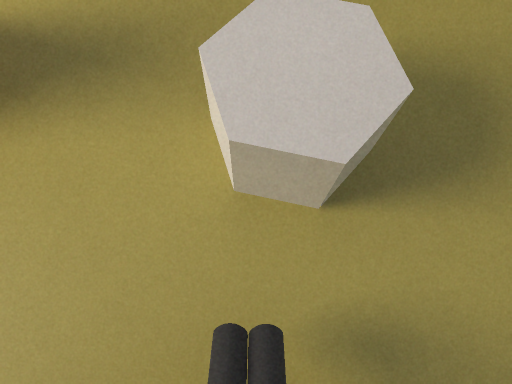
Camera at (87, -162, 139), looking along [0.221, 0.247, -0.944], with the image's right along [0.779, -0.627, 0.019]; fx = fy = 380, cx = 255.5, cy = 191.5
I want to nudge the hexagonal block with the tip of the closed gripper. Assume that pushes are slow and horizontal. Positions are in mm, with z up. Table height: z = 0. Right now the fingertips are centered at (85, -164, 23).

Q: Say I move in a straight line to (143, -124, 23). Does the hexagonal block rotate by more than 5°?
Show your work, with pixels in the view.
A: The push goes from (248, 335) to (307, 128).
In the view, it goes mostly up.
The center of mass is at (296, 106).
The push's line passes right of the center of mass.
Pushing up, right of the center of mass, turns it counterclockwise.
Answer: Yes

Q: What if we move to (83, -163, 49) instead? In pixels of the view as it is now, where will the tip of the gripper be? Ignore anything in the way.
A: (238, 344)

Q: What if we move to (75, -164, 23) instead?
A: (218, 360)
